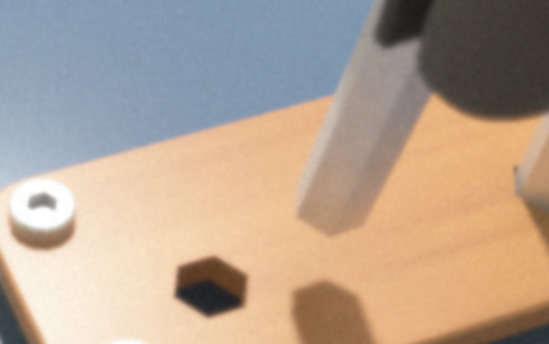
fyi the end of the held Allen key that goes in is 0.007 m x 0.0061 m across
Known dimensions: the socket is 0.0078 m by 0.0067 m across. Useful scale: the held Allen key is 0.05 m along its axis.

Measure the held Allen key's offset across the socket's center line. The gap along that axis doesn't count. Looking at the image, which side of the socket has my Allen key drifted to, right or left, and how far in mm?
Right, 8 mm
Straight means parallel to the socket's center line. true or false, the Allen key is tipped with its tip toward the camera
false
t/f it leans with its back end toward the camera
true
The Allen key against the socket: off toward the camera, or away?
away
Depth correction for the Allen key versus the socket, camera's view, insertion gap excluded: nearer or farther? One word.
nearer
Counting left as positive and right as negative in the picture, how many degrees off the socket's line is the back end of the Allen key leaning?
-4°
